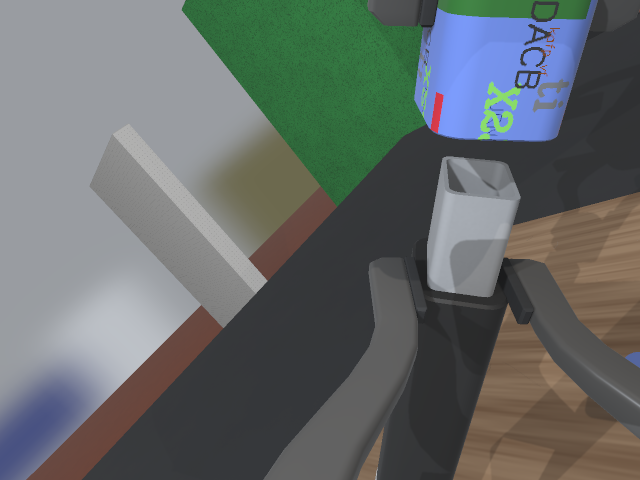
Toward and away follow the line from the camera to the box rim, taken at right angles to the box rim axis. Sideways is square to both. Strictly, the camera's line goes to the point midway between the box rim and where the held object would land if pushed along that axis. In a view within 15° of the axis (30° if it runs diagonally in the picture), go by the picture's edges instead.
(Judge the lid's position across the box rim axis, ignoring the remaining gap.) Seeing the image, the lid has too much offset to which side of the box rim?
The left
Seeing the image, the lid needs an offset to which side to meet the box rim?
The right
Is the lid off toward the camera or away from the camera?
toward the camera
